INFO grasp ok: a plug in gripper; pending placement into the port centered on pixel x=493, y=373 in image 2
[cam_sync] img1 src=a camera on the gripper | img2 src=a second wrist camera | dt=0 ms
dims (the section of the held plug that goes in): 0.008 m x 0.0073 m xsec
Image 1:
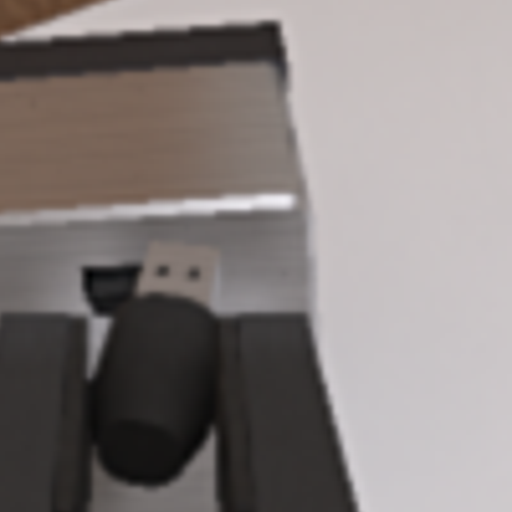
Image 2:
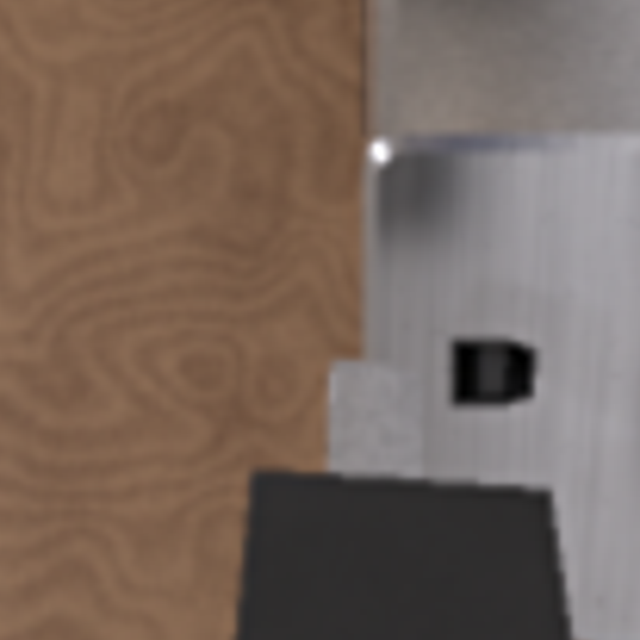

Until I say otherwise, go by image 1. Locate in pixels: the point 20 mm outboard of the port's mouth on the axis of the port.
[111, 397]
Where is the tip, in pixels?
[185, 270]
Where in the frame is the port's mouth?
[116, 291]
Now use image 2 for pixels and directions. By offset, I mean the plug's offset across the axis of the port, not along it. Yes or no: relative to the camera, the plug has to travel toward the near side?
No
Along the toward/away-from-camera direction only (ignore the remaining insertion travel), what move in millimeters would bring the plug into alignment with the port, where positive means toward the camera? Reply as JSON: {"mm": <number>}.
{"mm": -10}
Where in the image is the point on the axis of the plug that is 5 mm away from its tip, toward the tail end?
[372, 442]
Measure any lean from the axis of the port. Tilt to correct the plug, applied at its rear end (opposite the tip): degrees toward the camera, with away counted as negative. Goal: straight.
9.9°
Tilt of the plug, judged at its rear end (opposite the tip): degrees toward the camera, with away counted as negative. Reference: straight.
-9.9°
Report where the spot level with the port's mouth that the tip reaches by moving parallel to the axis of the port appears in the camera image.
[373, 292]
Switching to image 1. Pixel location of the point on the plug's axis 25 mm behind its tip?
[147, 420]
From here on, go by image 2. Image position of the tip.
[372, 391]
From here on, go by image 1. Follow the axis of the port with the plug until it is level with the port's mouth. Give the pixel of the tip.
[183, 211]
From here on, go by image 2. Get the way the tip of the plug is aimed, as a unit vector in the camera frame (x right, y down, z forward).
[0.01, -0.62, 0.79]
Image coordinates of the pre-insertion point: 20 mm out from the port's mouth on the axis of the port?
[508, 544]
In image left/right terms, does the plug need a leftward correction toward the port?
No
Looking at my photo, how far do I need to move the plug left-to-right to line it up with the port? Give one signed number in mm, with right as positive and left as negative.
+11 mm
